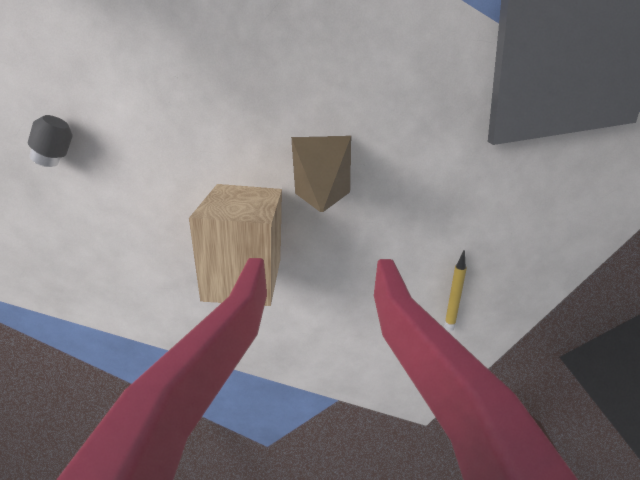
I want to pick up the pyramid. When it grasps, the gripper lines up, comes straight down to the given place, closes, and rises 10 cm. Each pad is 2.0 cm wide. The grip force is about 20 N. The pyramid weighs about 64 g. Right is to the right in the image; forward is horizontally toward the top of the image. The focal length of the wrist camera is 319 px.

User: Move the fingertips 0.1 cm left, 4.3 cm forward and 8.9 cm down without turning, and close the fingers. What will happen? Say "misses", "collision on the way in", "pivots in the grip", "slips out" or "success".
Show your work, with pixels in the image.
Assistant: Open fingertips: (280, 130) and (357, 130)
Their height above the table: 6.5 cm
Way in: clear.
Between the pads: nothing. They close 2.4 cm to the side of it.
Answer: misses
